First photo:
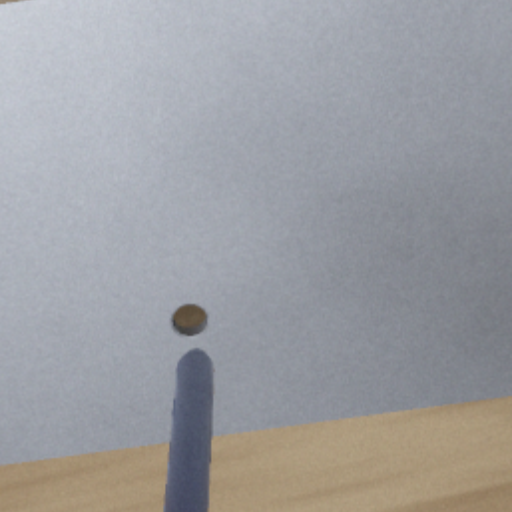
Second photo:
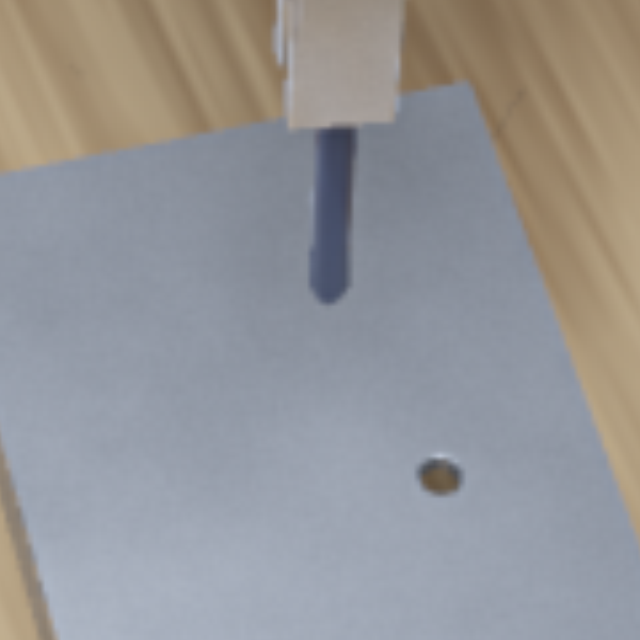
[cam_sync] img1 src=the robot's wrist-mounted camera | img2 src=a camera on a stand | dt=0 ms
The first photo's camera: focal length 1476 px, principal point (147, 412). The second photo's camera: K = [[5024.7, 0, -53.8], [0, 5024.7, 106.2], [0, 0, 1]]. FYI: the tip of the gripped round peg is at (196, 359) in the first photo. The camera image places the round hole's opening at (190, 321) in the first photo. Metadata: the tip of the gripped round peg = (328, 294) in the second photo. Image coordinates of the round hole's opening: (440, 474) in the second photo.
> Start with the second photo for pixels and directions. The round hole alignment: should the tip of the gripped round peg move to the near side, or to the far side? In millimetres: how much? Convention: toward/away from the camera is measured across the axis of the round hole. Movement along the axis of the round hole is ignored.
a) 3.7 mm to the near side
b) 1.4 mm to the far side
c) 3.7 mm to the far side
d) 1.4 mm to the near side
c
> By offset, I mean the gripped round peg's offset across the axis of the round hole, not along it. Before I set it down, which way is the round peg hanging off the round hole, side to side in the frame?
Left
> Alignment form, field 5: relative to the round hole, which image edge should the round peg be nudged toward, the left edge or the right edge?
Right edge
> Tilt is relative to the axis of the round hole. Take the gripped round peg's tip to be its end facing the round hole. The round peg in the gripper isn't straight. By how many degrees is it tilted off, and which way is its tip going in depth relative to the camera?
4°, tip away from the camera
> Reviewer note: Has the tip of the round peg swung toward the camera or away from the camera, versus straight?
The tip has swung 4° away from the camera.
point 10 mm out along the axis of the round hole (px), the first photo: (191, 352)
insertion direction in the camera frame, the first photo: [0.00, -0.50, 0.86]
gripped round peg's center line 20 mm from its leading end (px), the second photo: (333, 204)
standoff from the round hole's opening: 42.1 mm
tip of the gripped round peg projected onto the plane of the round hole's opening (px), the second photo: (312, 486)
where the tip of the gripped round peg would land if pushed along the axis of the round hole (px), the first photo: (188, 223)
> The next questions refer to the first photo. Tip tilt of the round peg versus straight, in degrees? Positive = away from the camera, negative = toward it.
+2°
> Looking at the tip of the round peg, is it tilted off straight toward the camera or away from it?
Away
